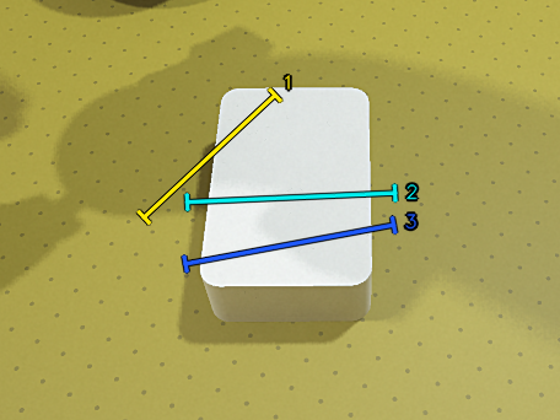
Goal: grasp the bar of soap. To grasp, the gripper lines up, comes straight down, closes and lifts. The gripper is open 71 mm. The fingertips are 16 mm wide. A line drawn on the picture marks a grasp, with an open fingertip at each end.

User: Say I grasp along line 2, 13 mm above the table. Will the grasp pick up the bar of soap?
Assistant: Yes.
